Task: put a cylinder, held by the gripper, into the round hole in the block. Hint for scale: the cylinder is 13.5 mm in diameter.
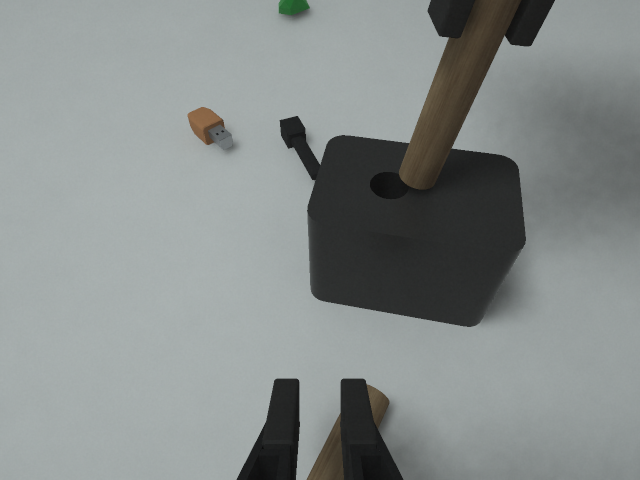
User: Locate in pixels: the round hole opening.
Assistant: (389, 185)
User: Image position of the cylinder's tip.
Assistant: (417, 176)
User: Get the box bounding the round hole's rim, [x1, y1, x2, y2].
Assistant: [369, 171, 408, 199]
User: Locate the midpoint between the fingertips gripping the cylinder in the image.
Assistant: (477, 29)
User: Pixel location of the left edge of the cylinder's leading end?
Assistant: (399, 171)
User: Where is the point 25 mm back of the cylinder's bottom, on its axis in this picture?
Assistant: (441, 117)
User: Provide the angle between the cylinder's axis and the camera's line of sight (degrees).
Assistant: 51
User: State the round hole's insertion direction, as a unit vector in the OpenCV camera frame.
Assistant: [0.01, 0.63, 0.78]
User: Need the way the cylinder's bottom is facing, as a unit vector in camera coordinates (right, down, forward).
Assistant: [-0.14, 0.63, 0.77]
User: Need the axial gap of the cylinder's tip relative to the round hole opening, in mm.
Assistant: 3
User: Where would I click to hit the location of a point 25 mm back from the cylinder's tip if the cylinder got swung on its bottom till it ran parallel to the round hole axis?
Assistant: (430, 117)
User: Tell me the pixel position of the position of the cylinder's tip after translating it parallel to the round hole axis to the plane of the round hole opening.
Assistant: (416, 182)
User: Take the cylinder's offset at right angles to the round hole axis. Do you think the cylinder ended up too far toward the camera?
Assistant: No
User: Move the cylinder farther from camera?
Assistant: No
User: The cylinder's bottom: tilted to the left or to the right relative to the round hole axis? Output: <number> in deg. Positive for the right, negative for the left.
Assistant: -8
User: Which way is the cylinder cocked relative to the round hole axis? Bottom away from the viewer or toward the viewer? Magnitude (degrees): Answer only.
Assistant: 3 degrees toward
